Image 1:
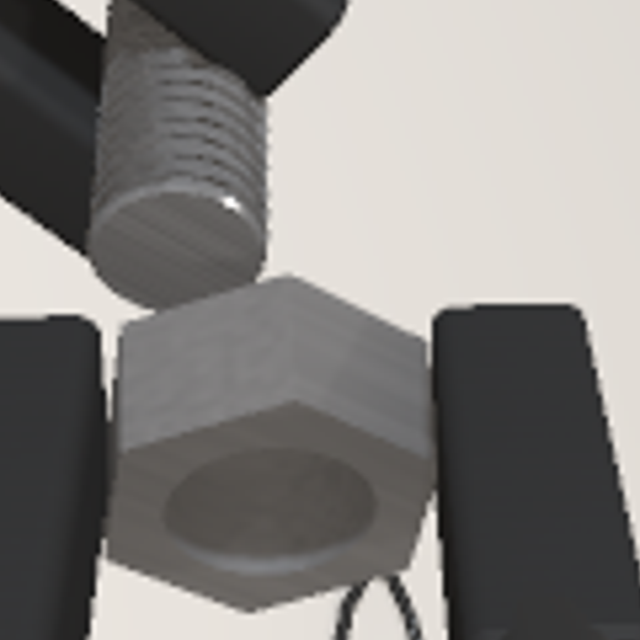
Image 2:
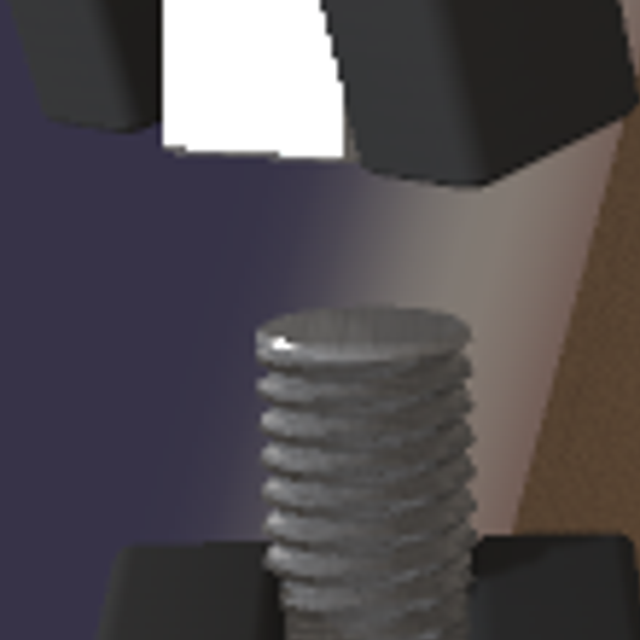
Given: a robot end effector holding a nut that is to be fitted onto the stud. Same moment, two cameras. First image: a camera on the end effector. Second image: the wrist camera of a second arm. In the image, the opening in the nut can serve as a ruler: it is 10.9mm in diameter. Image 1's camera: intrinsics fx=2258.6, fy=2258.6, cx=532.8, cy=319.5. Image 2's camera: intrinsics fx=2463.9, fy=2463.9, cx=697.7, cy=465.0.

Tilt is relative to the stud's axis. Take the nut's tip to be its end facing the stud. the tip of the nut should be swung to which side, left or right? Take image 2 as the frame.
right
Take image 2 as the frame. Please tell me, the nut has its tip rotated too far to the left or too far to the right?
Too far to the left.
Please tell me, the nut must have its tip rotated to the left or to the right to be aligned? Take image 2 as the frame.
To the right.
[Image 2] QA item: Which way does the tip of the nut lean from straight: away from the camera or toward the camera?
The tip leans 5° toward the camera.
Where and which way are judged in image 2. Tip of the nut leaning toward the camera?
Yes
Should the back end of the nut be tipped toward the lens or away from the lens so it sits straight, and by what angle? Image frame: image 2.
Toward the lens, 5°
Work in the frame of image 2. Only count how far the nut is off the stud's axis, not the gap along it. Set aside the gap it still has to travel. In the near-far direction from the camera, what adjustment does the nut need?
Move it nearer the camera.
